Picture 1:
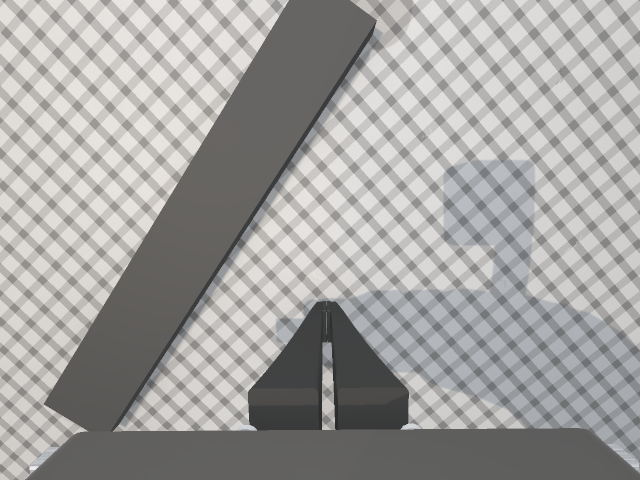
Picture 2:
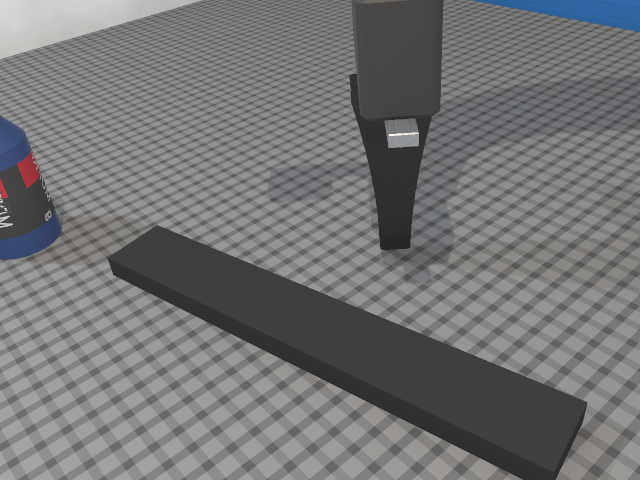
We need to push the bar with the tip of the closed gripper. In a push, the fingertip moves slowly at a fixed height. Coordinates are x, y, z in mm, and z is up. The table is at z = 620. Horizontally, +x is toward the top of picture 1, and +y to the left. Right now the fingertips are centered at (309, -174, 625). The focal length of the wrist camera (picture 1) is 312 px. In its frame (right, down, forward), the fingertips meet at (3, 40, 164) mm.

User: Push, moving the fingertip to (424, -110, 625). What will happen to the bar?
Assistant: It slides, and turns counterclockwise by about 25° (seen from above).
